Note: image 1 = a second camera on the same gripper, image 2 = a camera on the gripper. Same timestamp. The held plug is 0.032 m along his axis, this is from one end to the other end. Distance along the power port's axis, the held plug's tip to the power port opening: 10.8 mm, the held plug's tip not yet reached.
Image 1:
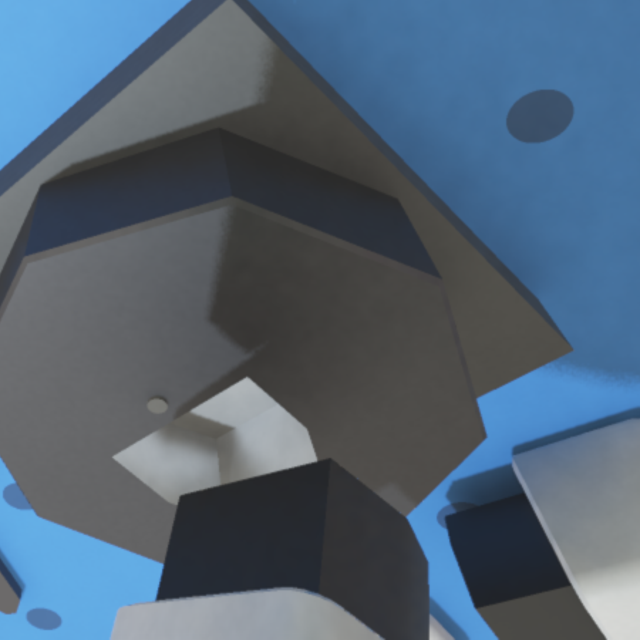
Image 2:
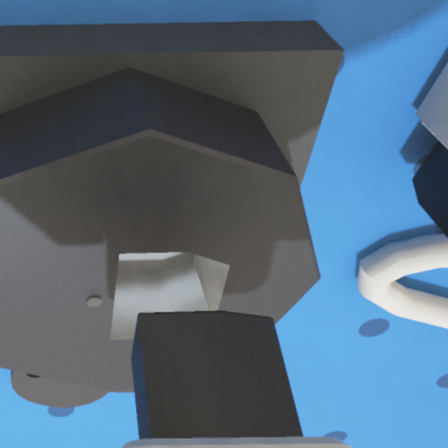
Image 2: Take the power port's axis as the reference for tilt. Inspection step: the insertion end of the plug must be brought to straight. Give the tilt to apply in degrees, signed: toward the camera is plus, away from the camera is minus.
-17°

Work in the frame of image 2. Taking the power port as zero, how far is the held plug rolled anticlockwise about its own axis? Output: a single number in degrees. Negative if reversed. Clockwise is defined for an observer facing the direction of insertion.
5

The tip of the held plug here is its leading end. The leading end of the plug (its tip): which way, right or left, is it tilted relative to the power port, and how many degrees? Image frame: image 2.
Right, 7°

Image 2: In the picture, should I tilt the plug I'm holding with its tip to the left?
Yes

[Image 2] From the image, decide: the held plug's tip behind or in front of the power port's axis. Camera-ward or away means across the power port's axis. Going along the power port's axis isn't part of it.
In front

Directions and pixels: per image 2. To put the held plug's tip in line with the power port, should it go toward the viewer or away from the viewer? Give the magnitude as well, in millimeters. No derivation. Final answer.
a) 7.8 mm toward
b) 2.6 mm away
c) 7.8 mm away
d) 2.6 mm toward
c
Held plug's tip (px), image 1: [308, 522]
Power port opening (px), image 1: [224, 459]
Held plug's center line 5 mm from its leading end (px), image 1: [302, 580]
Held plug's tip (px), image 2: [196, 334]
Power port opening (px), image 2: [168, 297]
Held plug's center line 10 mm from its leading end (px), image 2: [214, 439]
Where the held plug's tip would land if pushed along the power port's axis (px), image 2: [173, 257]
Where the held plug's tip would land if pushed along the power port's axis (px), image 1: [287, 423]

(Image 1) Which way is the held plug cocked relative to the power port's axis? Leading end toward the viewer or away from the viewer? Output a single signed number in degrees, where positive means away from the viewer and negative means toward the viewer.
-9

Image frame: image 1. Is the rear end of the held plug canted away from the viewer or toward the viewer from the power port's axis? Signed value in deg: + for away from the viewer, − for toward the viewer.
9
